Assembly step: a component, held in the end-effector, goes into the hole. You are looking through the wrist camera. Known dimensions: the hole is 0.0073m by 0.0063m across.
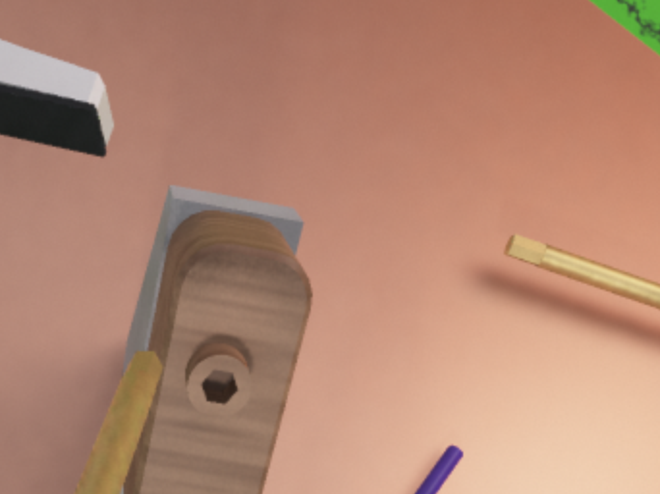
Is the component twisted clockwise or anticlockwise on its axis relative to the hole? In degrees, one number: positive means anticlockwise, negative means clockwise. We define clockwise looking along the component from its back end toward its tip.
10
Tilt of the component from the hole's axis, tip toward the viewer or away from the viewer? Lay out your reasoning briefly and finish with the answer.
Tip at (145, 365)
30 mm back along its center line: (118, 436)
If it were straight, that would be at (151, 421)
The difference has a component of 9.5 px away from the viewer
At about 5.93 px/mm, that's 9.5 / 5.93 = 1.6 mm
Its back end leans asin(1.6 / 30) = 3° that way, so its tip points toward the viewer
Answer: Toward
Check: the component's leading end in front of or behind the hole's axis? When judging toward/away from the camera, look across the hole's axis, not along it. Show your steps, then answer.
Tip at (145, 365), hole at (219, 387)
Gap along the axis ≈ 8.4 mm
Pushed straight in, it lands at (144, 351)
Its miss has a component of 49.8 px toward the viewer
Scale that way ≈ 5.15 px/mm
Offset = 49.8 / 5.15 = 9.7 mm
Answer: In front
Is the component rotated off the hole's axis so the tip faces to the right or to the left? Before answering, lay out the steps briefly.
Tip at (145, 365)
30 mm back along its center line: (118, 436)
If it were straight, that would be at (151, 421)
The difference has a component of 34.6 px to the left
At about 6.18 px/mm, that's 34.6 / 6.18 = 5.6 mm
Its back end leans asin(5.6 / 30) = 11° that way, so its tip points to the right
Answer: Right
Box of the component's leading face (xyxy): [129, 350, 162, 380]
